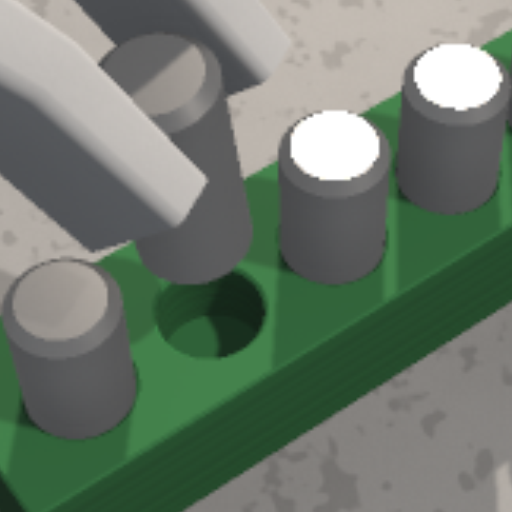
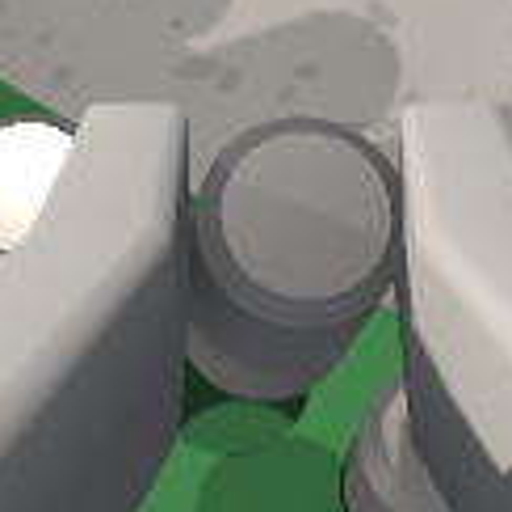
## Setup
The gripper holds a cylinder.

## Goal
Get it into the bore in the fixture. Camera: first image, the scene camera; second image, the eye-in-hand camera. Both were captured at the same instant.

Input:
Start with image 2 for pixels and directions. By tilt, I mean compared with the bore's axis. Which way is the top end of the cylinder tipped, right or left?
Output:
It's tipped right.
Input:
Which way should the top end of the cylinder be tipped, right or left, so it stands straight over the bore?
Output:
It should be tipped left.
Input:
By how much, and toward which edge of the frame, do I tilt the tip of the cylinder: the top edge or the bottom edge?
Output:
4° toward the bottom edge
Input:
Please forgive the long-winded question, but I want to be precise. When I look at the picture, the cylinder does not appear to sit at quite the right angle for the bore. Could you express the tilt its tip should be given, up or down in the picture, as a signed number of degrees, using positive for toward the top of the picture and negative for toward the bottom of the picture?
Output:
-4°
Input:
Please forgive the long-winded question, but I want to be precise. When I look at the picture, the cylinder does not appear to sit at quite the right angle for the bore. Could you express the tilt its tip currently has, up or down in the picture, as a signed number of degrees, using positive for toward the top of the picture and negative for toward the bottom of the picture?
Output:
+4°
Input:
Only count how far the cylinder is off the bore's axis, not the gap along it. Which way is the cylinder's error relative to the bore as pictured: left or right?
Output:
Right
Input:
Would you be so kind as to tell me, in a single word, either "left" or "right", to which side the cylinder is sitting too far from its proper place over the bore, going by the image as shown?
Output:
right
